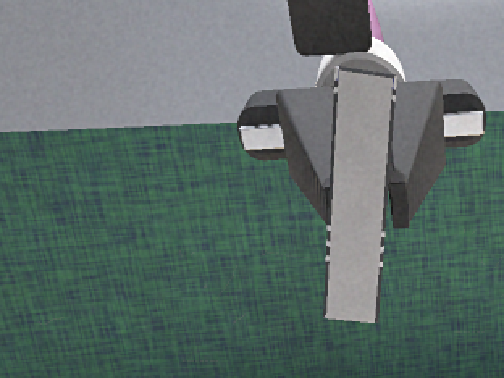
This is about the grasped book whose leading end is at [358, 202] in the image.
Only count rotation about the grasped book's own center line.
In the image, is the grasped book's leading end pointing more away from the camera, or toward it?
Toward
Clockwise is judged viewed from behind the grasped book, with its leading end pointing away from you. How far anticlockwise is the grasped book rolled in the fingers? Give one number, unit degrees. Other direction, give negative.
11
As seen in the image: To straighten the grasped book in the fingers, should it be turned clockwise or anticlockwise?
Anticlockwise
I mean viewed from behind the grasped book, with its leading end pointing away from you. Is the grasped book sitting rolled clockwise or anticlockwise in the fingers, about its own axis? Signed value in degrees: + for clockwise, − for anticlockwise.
-11
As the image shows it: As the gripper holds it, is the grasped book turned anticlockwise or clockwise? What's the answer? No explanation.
Clockwise
